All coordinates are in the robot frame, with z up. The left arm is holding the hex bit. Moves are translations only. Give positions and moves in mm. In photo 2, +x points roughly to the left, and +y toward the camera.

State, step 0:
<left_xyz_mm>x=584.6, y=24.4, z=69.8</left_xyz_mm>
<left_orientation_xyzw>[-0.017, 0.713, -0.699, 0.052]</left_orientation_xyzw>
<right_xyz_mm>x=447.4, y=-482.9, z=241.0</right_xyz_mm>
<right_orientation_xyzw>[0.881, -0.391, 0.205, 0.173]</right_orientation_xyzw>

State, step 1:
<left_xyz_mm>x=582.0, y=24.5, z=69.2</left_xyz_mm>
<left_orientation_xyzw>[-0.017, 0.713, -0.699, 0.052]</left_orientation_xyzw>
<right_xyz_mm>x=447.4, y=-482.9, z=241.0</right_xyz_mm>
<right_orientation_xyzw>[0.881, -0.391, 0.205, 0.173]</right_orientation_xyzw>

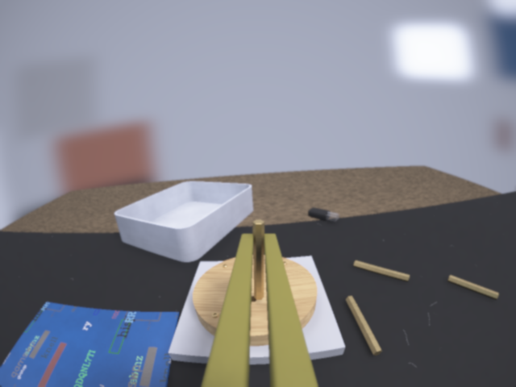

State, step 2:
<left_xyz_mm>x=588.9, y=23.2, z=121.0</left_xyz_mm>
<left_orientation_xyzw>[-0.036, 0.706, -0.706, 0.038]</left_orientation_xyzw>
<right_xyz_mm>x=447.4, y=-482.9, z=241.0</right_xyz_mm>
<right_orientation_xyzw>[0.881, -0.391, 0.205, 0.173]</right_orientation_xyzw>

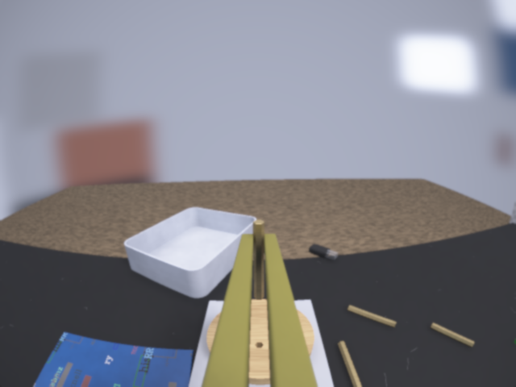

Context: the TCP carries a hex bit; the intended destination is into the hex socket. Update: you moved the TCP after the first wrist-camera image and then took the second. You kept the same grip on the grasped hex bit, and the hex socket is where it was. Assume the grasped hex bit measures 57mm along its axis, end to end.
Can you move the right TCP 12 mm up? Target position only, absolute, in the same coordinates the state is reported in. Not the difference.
x=447.4, y=-482.9, z=253.0
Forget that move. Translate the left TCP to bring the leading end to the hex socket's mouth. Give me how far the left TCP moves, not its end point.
x=0.2, y=0.1, z=-55.3
